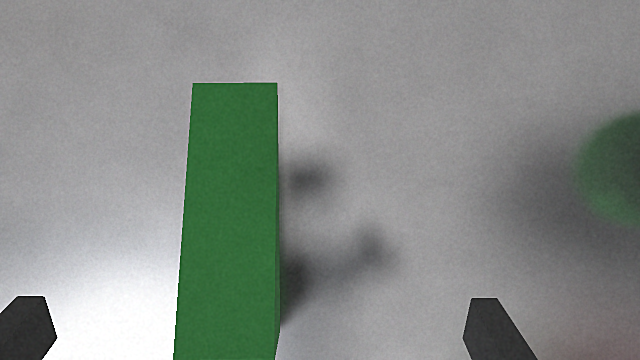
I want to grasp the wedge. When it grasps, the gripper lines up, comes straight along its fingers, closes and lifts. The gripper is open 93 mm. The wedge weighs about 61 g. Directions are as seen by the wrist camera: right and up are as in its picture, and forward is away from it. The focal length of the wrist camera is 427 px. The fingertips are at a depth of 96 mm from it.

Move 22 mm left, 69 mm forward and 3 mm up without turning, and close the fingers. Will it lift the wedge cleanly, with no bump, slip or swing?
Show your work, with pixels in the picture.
Open fingertips: (106, 253) and (349, 255)
Their height above the table: 18 mm
Way in: clear.
The fingers overlap it by 12 mm from their tips.
Width at the pads: 35 mm
Once gripped, the pads press on it head-on.
Weight: about 61 g
Center of mass: (233, 246)
The pads can hold that.
Answer: Yes.

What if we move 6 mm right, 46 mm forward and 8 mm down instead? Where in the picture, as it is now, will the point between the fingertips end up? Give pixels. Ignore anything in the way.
(297, 296)

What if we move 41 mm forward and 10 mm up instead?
(278, 246)

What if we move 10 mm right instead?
(305, 318)
